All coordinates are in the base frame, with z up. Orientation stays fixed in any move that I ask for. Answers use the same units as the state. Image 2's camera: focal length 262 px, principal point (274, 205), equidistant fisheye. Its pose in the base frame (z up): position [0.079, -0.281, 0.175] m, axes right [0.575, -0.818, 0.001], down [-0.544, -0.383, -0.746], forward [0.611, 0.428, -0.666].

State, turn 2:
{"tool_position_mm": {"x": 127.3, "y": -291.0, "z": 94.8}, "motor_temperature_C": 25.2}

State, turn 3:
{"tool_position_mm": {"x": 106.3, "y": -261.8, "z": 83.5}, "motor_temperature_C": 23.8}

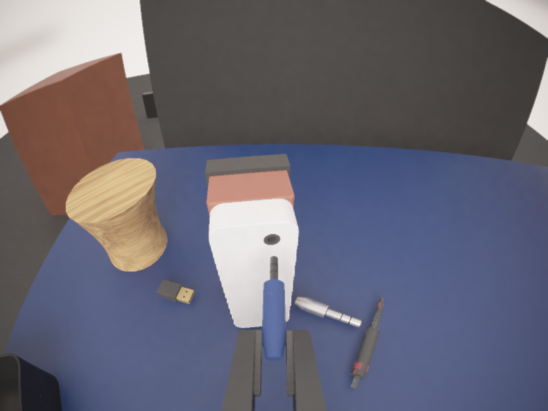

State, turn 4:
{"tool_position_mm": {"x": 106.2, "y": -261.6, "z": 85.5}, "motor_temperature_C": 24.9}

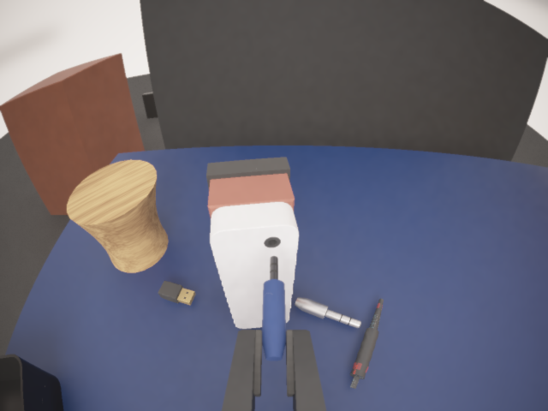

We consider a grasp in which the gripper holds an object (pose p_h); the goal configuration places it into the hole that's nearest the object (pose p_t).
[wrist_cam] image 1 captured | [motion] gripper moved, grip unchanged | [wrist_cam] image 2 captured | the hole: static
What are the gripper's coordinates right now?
{"x": 106.2, "y": -261.6, "z": 85.5}
